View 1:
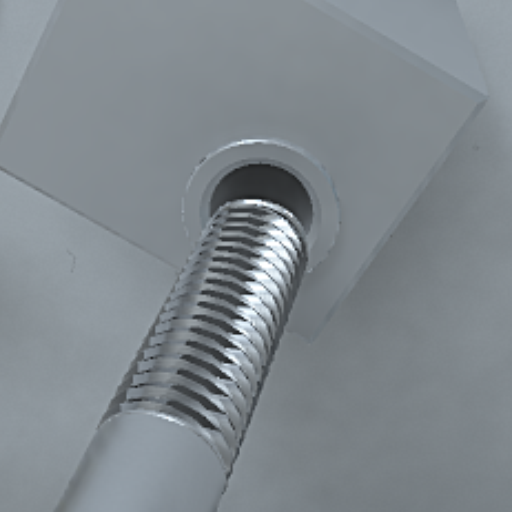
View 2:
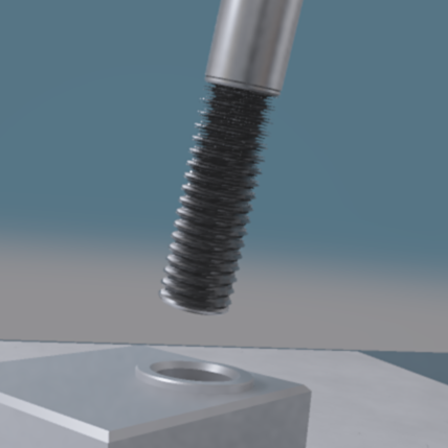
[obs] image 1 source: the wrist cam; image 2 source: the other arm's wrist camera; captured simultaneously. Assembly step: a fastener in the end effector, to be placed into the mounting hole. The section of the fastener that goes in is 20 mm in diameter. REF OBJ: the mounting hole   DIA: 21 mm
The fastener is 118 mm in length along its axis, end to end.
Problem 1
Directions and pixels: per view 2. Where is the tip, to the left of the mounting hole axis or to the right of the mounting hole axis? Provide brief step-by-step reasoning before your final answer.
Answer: Tip at (193, 303), mounting hole at (194, 370)
Gap along the axis ≈ 17.8 mm
Pushed straight in, it lands at (187, 368)
Its miss has a component of 7.5 px to the left
Scale that way ≈ 3.73 px/mm
Offset = 7.5 / 3.73 = 2.0 mm
Answer: Left
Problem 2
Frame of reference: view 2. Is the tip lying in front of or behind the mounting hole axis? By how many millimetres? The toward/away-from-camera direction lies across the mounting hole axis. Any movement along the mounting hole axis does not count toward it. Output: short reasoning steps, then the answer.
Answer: View 2: tip at (193, 303), mounting hole at (194, 370)
View 1: tip at (257, 242), mounting hole at (259, 215)
Let g be the gap along the axis, d the offset away from view 2's camera, and s the offset to the right in view 2
s ≈ -2.0 mm
In view 2 it looks 17.8 mm out along the axis: 0.98 g + 0.21 d = 17.8
In view 1 it looks 0.9 mm across the axis (right is positive): 0.93 d + 0.37 s = 0.9
Solving: g = 17.8 mm, d = 1.8 mm
Answer: Behind, 1.8 mm
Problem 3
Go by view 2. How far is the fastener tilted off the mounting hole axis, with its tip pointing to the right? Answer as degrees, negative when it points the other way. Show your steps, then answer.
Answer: Tip at (193, 303)
50 mm back along its center line: (235, 117)
If it were straight, that would be at (210, 115)
The difference has a component of 24.9 px to the right
At about 3.91 px/mm, that's 24.9 / 3.91 = 6.4 mm
Its rear end leans asin(6.4 / 50) = 7° that way, so its tip points to the left
Answer: -7
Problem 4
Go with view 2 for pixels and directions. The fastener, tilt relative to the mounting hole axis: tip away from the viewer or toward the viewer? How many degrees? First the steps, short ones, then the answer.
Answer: If it were straight, the fastener would be seen about 83° from end-on
It's seen about 75° from end-on
Its rear end leans 83 - 75 = 8° toward the viewer, so its tip points away from the viewer
Answer: Away, 8°
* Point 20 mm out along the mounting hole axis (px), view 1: (248, 258)
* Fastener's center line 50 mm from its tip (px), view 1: (175, 425)
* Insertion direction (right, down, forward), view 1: [0.17, -0.43, 0.89]
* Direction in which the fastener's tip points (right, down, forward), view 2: [-0.20, 0.95, 0.25]
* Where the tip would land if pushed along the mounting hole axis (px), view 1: (267, 205)
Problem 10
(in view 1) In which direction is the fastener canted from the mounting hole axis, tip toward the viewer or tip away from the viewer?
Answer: Toward
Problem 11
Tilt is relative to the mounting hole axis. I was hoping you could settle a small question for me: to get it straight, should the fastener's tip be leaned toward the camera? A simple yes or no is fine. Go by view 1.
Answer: No
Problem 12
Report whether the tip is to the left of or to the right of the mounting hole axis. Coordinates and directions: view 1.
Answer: Right
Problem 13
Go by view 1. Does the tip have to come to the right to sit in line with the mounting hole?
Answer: No
